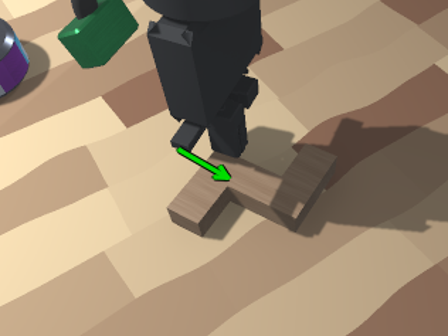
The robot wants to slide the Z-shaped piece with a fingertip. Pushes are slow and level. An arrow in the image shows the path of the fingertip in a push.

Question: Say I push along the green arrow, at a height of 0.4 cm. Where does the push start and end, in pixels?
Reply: From (179, 150) to (227, 177)

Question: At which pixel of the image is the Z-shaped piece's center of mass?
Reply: (255, 189)

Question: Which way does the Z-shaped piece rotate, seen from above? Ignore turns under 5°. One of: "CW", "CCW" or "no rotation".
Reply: no rotation
